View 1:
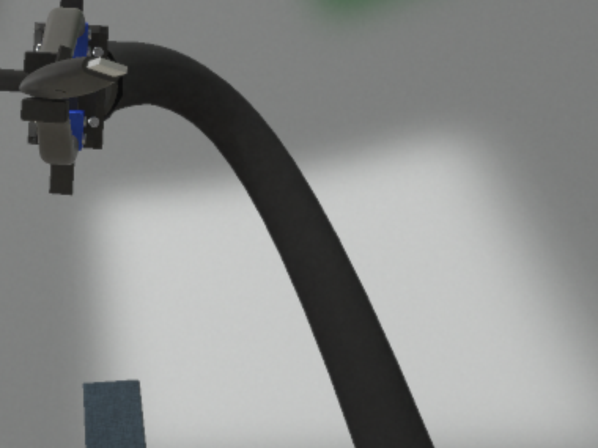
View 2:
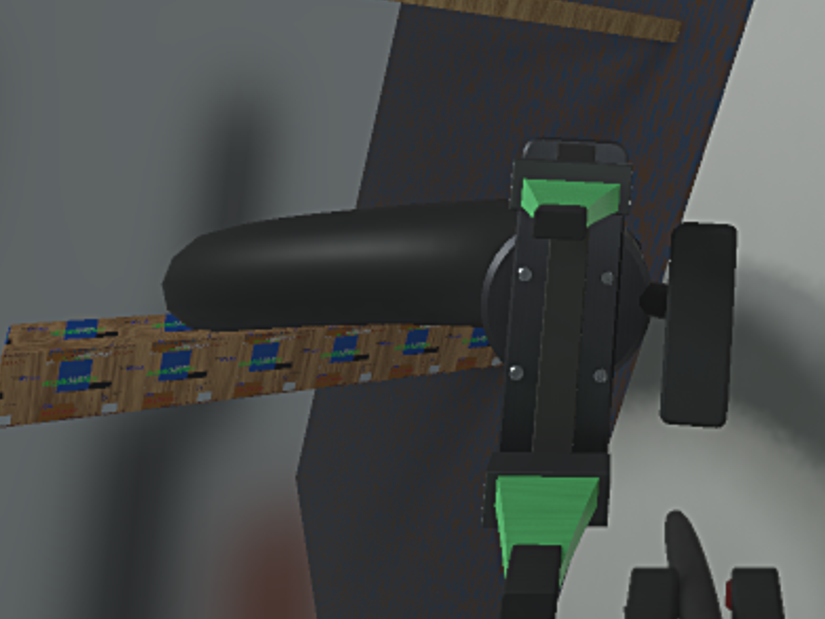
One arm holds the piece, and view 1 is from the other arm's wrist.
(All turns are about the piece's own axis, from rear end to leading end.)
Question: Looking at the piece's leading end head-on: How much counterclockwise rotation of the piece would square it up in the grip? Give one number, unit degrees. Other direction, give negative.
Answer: 14
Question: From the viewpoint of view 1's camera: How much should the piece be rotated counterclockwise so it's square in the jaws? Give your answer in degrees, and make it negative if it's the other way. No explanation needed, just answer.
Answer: 14
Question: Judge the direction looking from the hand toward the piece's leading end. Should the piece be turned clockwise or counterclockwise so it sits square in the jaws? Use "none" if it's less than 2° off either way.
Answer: Clockwise
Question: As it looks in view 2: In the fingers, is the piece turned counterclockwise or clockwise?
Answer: Counterclockwise
